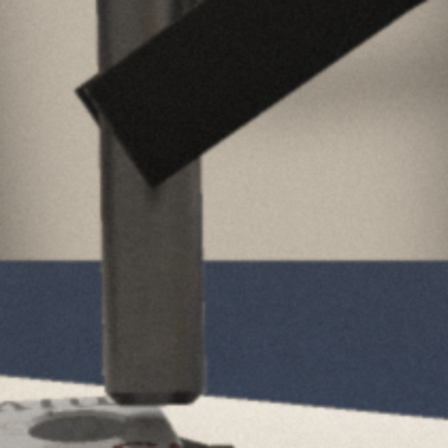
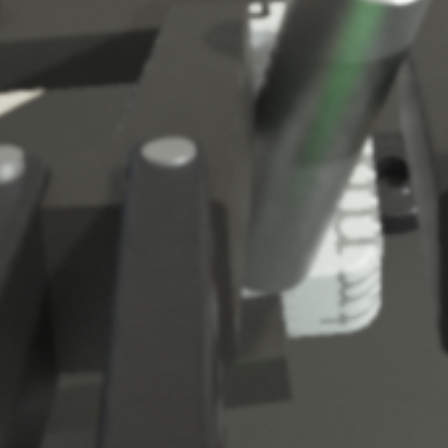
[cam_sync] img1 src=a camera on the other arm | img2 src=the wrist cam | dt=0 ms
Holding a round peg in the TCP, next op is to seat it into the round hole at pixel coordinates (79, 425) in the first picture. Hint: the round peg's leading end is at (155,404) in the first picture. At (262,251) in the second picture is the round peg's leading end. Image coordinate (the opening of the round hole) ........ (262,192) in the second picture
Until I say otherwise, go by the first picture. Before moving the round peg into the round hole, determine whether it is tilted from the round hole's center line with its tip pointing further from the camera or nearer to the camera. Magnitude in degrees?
13 degrees nearer
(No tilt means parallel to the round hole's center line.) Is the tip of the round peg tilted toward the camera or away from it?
toward
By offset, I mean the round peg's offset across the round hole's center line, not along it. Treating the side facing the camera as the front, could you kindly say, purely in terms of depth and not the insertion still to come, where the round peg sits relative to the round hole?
Behind it
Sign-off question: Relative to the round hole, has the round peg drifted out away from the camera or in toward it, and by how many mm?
Out away from the camera, 1 mm
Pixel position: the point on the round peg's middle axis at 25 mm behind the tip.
(151,235)
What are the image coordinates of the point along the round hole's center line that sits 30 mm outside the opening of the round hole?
(72,222)
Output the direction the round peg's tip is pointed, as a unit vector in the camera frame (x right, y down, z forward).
[0.02, 1.00, 0.01]
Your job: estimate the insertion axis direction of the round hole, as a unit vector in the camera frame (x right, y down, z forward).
[0.05, 0.97, 0.24]
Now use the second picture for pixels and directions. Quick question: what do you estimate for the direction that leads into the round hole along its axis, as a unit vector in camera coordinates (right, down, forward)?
[0.03, 0.67, 0.74]
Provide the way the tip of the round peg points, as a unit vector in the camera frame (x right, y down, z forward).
[-0.21, 0.64, 0.74]
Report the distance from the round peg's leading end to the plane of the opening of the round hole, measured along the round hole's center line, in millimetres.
3
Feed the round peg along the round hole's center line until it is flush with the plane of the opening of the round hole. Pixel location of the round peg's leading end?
(264,260)
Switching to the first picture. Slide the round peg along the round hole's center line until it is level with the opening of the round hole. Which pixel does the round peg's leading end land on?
(155,421)
